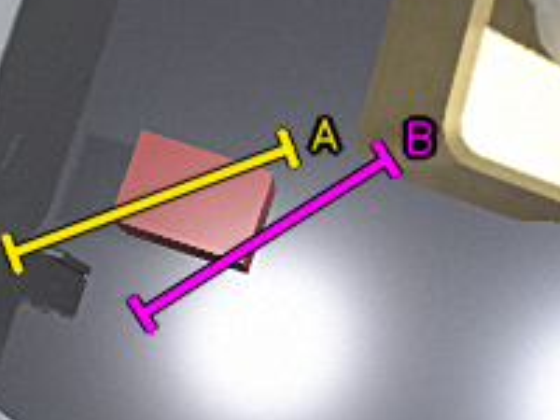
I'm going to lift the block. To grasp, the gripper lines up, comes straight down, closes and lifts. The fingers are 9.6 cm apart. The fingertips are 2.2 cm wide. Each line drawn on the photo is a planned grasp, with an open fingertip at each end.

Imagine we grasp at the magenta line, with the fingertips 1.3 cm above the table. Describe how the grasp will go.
It slips out as the fingers close.
